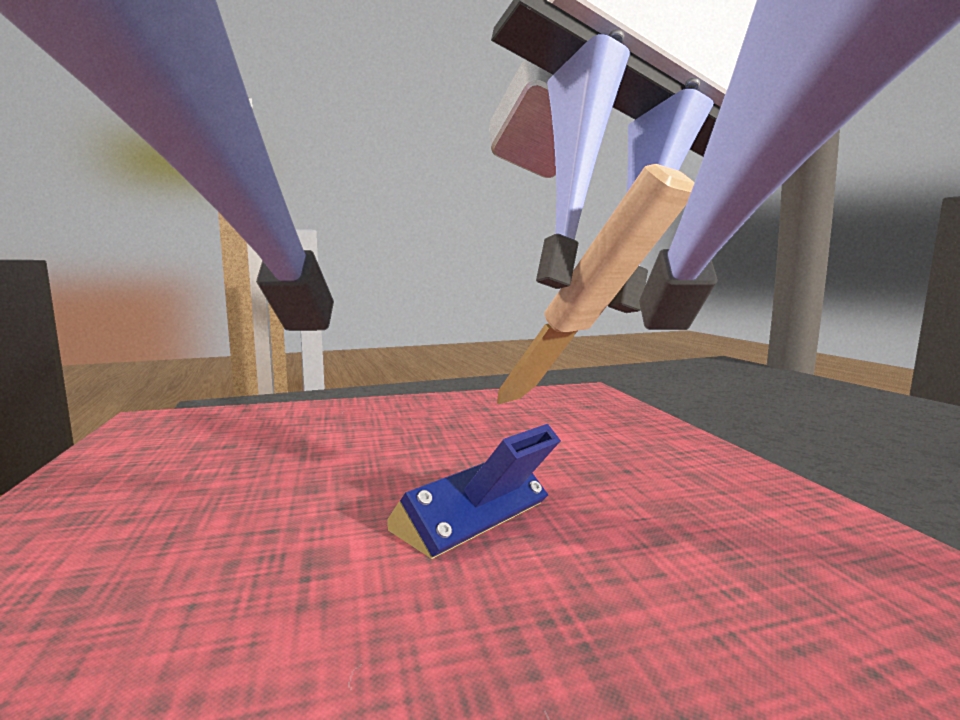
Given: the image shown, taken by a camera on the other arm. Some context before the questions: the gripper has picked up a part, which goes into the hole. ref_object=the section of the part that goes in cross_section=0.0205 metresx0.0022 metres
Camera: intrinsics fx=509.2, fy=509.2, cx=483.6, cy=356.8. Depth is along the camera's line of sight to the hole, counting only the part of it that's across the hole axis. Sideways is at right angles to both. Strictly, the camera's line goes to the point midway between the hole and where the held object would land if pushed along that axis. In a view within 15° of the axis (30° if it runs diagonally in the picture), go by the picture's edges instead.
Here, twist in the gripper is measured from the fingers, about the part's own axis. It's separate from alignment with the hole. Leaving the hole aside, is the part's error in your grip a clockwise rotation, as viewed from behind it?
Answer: No
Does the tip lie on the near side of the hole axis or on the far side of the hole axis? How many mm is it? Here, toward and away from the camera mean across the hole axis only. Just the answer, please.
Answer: far side, 7.8 mm
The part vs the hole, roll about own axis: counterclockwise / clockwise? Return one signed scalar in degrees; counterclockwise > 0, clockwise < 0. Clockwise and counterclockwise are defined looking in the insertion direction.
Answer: -0.6
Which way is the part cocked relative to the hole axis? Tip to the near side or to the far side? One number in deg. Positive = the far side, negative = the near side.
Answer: 0.0
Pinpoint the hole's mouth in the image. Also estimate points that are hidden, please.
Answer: (533, 440)
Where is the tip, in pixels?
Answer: (508, 400)
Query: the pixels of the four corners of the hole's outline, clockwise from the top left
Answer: (511, 443), (547, 430), (553, 437), (517, 450)
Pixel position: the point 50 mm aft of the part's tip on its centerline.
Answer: (574, 310)
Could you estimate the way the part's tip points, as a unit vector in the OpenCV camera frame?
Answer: [-0.44, 0.69, 0.58]
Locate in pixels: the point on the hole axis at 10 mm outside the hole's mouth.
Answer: (546, 424)
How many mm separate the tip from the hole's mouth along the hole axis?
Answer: 1.8 mm
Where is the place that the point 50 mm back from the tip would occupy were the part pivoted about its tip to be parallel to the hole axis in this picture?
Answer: (574, 310)
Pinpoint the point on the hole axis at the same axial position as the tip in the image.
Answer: (535, 437)
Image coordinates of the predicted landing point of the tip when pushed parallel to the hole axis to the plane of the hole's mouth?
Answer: (506, 403)
